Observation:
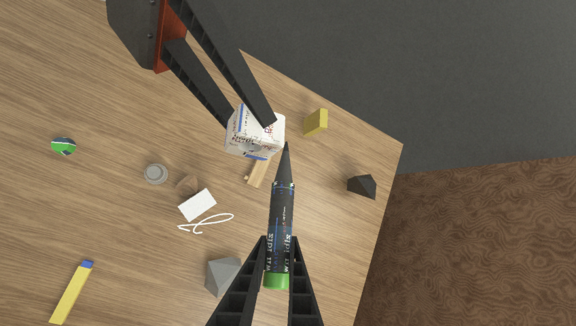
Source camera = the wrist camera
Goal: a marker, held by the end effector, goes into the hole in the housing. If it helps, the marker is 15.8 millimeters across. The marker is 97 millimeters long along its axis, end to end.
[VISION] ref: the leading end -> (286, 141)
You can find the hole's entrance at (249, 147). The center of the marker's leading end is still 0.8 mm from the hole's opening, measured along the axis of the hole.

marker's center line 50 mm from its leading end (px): (281, 210)
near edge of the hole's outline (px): (249, 142)
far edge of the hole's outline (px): (250, 152)
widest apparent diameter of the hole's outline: 25 px
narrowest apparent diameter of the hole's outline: 10 px
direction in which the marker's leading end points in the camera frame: [0.06, -0.94, 0.35]
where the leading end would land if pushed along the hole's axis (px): (286, 140)
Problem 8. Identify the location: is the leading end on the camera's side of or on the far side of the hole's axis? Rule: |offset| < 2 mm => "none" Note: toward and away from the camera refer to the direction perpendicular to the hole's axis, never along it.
camera's side
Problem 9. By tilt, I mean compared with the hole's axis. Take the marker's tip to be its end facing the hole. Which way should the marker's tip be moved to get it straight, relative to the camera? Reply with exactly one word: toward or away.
away
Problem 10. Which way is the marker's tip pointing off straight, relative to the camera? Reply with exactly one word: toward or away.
toward
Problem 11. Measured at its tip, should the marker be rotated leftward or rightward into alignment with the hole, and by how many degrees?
Leftward, 2°
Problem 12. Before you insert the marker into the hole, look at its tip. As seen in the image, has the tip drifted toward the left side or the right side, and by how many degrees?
The right side, 2 degrees
